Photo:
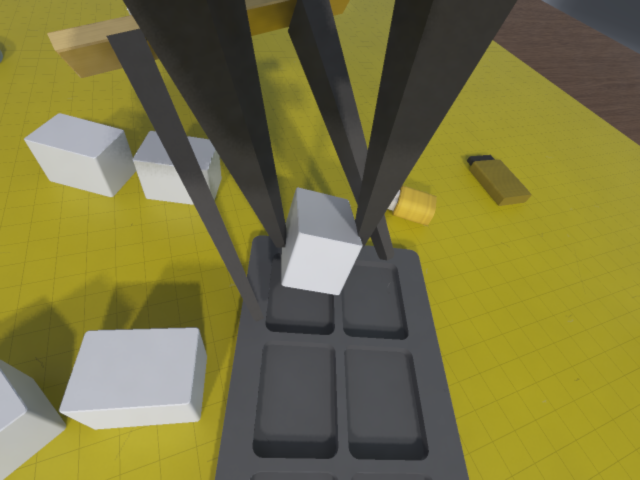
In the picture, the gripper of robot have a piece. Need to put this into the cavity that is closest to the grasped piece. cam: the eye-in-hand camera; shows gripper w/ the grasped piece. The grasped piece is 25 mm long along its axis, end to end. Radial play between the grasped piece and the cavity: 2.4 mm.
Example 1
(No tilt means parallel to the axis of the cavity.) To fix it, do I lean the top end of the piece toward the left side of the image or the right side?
Left side
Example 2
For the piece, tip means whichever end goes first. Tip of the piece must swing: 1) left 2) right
2
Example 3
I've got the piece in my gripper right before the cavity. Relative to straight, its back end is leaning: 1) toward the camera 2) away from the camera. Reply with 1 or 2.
2
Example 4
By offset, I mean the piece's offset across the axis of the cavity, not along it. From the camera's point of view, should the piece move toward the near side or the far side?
Toward the near side.
